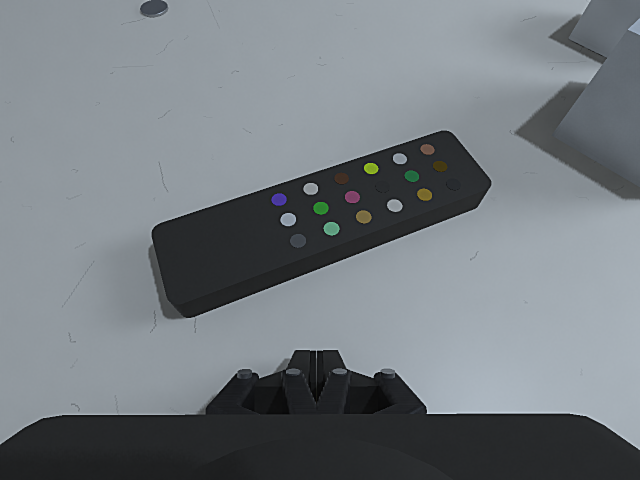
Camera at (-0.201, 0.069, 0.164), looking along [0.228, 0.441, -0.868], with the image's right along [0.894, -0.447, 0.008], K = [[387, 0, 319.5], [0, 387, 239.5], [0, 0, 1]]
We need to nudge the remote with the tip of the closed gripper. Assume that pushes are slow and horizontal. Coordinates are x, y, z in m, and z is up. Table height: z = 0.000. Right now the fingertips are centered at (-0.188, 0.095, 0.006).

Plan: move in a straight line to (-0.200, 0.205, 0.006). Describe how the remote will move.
It slides, and turns clockwise by about 45° (seen from above).

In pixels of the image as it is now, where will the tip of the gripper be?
(200, 185)

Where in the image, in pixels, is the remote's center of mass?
(328, 215)

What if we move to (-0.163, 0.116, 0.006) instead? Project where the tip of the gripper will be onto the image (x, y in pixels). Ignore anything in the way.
(347, 304)

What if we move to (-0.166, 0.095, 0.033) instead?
(374, 330)

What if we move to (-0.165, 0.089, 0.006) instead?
(377, 364)
